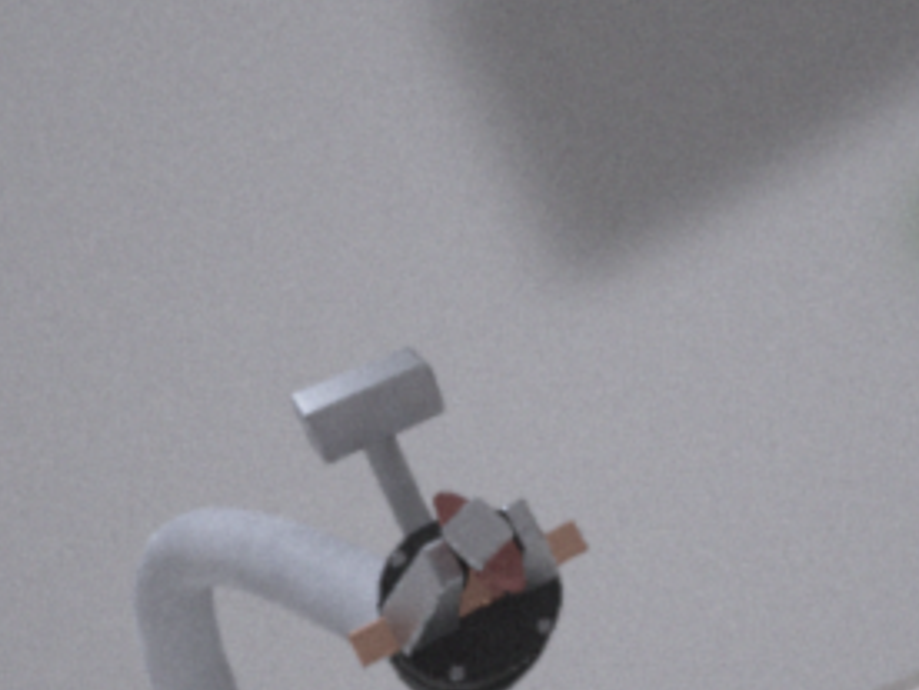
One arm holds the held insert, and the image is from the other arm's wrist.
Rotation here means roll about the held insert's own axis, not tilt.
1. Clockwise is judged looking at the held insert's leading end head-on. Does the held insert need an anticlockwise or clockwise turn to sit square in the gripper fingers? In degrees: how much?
Clockwise, 17.3°

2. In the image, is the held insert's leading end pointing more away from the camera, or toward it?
Toward
